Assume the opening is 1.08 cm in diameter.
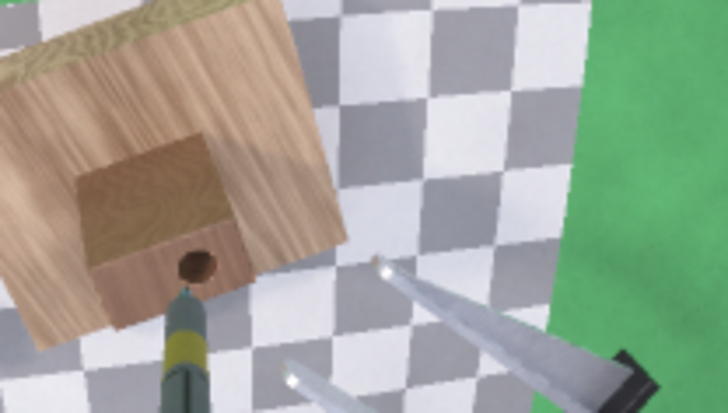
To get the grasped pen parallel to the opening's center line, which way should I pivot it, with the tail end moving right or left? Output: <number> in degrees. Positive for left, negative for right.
-4

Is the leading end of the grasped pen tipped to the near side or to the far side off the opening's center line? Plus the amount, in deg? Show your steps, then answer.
If it were straight, the grasped pen would be seen about 34° from end-on
It's seen about 16° from end-on
Its tail end leans 34 - 16 = 18° to the near side, so its leading end points to the far side
Answer: Far side, 18 degrees

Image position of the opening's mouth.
(197, 268)

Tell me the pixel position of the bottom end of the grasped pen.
(186, 287)

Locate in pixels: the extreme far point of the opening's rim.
(202, 283)

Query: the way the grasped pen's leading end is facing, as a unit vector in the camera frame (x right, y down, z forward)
[-0.01, -0.26, 0.96]

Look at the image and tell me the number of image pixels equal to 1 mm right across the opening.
3.6

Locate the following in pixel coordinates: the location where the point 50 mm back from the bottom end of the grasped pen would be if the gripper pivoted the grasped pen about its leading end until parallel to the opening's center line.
(219, 405)

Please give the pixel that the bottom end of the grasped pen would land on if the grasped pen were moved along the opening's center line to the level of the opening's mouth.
(181, 270)

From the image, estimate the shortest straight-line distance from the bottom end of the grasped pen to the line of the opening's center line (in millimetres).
4.6 mm
